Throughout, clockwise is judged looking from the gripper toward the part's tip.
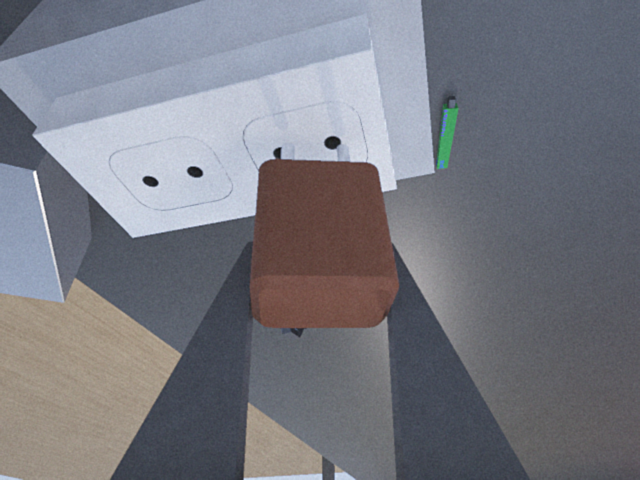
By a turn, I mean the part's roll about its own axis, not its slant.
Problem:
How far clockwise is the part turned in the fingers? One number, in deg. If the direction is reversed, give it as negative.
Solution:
+4.5
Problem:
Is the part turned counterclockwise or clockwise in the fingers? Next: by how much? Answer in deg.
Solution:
clockwise, 4.5 degrees
